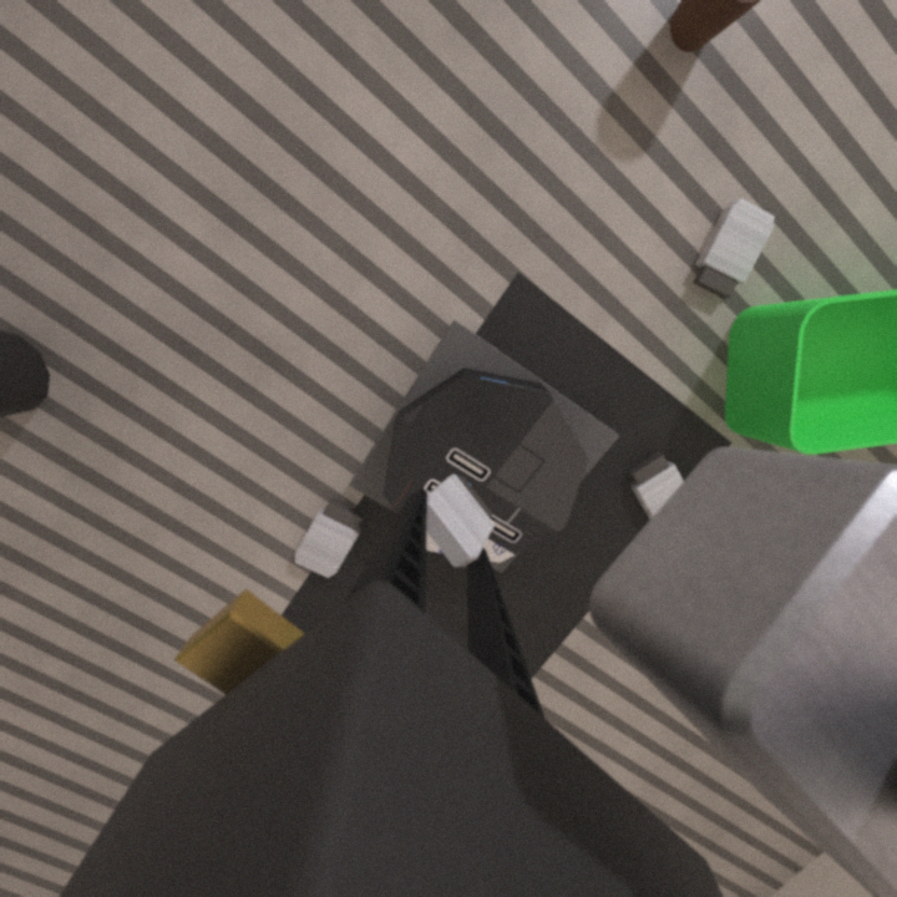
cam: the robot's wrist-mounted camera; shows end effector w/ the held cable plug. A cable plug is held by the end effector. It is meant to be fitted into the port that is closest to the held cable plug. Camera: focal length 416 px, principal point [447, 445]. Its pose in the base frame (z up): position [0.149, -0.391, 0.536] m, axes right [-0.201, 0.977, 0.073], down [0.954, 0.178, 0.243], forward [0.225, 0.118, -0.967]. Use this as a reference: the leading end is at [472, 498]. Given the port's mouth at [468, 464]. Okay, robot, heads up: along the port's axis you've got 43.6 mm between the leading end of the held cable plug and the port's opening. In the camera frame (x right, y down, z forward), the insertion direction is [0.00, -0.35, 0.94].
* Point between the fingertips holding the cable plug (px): [447, 525]
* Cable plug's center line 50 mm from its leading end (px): [443, 534]
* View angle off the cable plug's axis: 21°
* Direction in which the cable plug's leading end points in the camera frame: [0.28, -0.16, 0.95]
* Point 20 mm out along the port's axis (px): [470, 478]
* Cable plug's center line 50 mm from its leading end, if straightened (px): [479, 557]
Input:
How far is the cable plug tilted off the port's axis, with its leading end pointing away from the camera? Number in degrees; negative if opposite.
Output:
13
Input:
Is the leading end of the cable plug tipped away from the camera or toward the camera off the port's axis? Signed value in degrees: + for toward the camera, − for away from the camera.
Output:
-13
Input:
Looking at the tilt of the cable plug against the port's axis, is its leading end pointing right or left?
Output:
Right
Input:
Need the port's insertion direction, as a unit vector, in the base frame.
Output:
[-0.12, 0.05, -0.99]
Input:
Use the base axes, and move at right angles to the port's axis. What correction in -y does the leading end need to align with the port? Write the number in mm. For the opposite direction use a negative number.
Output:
0
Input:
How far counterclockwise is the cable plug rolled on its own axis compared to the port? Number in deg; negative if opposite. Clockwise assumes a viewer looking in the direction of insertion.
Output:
-15
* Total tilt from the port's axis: 20°
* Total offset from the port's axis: 0 mm
